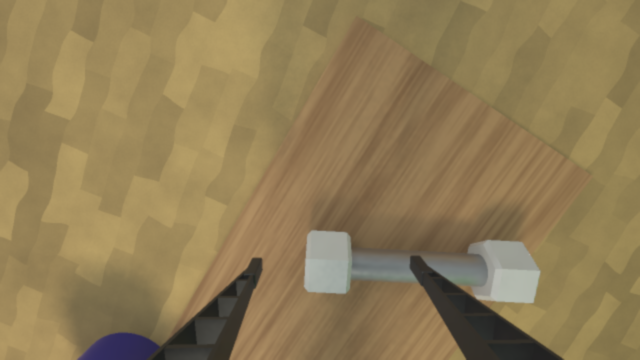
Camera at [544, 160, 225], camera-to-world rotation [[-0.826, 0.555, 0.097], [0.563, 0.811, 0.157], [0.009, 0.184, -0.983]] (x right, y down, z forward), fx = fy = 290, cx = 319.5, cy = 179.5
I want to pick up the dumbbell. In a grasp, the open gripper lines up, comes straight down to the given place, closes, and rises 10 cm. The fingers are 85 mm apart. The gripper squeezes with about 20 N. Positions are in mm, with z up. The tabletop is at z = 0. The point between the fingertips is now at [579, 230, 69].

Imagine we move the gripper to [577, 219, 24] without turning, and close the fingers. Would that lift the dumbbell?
No.

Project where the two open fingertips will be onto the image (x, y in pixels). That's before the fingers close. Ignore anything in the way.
[268, 220] and [385, 219]

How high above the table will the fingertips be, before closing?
24 mm

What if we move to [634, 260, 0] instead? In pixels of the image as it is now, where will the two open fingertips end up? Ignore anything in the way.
[246, 286] and [347, 285]

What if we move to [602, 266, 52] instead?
[272, 310] and [400, 308]
